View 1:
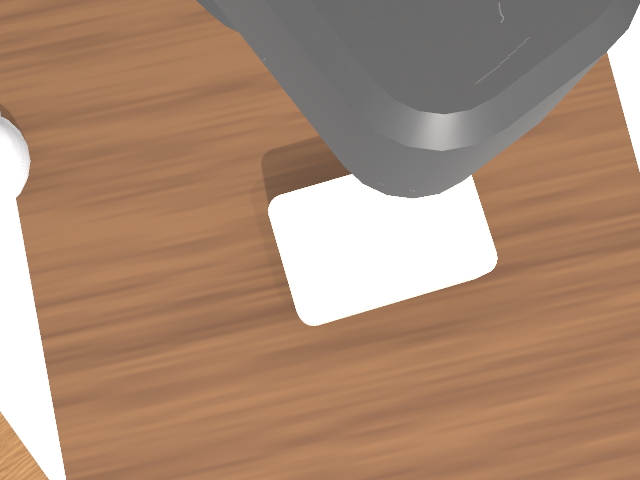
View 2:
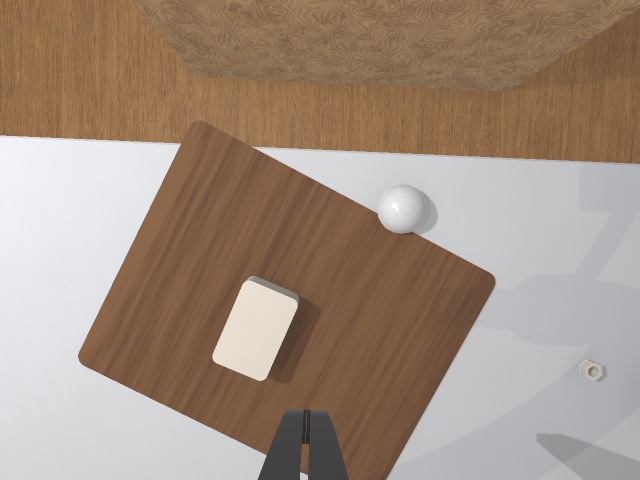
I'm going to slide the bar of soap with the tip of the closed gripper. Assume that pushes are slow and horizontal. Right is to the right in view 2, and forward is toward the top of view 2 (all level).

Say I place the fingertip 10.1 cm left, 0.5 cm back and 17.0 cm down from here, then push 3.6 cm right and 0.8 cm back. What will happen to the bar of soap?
It slides along with almost no turn.
